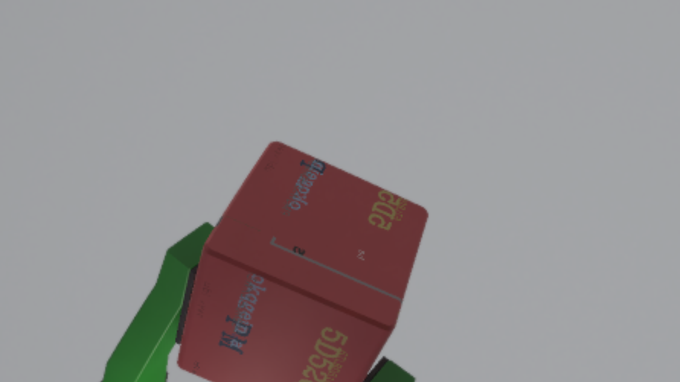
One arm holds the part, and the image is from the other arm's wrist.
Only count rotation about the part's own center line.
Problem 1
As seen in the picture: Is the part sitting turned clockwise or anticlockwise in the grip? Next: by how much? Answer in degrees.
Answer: anticlockwise, 19°

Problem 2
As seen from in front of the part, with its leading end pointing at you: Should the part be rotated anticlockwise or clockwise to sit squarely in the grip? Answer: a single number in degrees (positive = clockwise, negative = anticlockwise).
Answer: 19

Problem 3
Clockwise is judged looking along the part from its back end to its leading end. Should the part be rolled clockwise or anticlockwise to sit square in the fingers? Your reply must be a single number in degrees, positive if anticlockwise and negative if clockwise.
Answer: 19

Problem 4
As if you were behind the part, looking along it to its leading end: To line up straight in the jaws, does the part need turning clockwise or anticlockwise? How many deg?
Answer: anticlockwise, 19°
